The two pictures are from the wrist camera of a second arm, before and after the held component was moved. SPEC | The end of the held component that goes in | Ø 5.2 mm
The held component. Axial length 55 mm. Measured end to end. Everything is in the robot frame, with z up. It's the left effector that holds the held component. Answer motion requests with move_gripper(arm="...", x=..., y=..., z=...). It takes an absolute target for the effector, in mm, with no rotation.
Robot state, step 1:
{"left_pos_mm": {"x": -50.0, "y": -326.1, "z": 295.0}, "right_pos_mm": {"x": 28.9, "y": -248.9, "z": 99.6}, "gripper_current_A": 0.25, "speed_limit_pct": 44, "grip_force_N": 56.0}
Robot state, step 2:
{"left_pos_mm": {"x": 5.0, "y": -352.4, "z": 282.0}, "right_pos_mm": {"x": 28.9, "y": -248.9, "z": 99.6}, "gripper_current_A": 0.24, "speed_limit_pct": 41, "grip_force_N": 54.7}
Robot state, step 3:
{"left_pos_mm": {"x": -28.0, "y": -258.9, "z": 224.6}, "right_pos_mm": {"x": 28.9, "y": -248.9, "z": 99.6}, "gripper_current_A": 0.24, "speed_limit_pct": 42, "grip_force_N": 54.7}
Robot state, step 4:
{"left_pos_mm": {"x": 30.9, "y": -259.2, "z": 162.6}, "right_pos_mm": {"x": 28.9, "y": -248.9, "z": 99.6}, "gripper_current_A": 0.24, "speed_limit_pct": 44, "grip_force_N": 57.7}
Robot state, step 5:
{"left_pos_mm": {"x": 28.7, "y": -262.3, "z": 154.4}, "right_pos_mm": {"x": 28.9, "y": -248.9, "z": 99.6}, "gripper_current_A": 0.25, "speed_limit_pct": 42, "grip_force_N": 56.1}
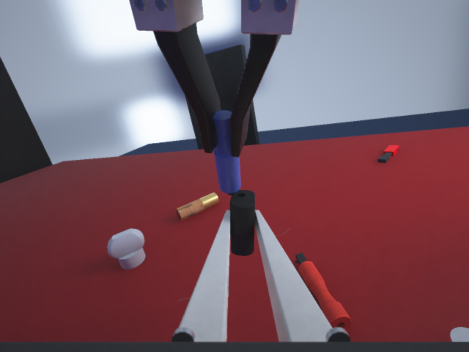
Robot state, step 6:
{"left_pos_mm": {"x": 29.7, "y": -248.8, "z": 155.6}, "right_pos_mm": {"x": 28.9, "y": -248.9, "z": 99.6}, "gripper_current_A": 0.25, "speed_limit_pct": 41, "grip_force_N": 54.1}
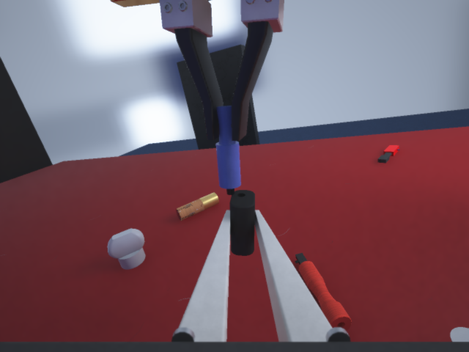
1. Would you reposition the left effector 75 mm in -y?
move_gripper(arm="left", x=29.7, y=-323.8, z=155.6)
